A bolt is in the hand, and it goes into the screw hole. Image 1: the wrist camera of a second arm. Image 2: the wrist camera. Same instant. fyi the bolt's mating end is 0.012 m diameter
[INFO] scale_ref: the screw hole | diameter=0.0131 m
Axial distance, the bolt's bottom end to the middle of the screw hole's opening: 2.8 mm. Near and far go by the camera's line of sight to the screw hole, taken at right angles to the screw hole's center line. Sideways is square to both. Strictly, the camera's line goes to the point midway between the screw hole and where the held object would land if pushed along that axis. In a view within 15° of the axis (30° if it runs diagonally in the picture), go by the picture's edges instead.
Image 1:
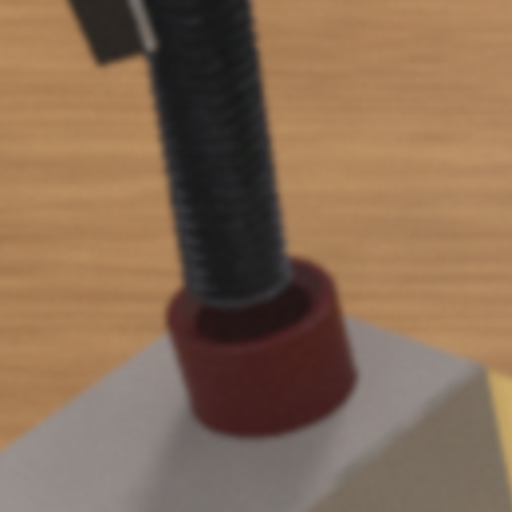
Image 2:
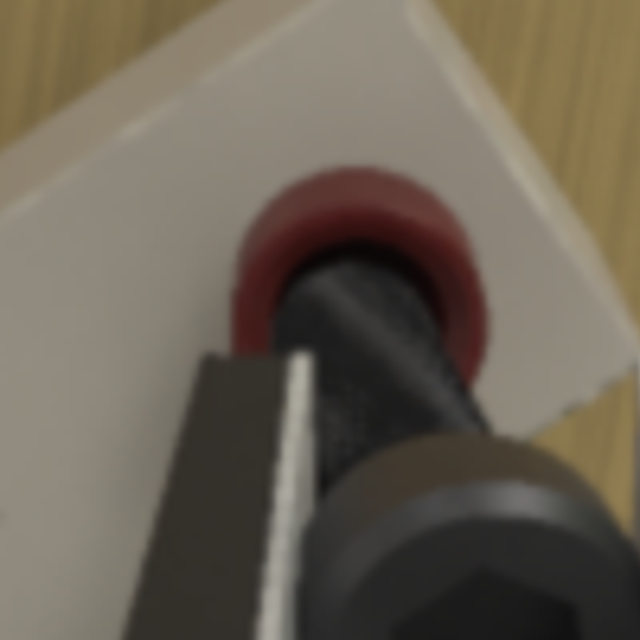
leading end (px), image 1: (237, 282)
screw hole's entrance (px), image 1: (250, 299)
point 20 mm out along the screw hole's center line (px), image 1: (208, 147)
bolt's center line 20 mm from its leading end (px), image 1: (213, 124)
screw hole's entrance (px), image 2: (359, 329)
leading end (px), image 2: (349, 342)
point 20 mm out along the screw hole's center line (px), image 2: (366, 409)
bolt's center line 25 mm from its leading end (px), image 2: (394, 447)
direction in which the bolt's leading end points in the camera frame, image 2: [-0.16, -0.16, 0.97]
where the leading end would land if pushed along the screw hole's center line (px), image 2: (348, 331)
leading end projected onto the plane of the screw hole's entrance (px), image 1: (243, 302)
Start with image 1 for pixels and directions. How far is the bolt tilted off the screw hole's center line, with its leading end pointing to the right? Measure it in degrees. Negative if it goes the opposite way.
-5
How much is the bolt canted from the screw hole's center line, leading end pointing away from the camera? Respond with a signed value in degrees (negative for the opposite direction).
0
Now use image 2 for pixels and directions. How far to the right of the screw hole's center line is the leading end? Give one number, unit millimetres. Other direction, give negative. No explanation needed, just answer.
-0.8
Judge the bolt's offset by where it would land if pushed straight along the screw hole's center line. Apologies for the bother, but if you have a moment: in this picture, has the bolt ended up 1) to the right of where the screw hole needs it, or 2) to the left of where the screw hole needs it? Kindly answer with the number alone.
2
